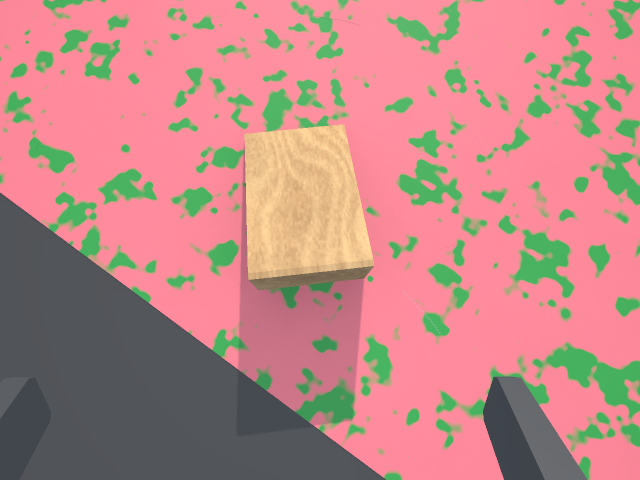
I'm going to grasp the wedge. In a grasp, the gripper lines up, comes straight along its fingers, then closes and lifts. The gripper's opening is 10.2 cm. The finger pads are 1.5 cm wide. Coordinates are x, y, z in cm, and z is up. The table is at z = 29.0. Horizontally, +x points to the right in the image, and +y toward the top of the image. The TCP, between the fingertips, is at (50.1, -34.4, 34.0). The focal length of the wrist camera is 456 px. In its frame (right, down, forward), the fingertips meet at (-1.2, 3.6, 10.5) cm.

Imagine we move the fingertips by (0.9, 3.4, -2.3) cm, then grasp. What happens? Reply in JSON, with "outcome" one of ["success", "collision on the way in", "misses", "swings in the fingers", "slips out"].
{"outcome": "slips out"}
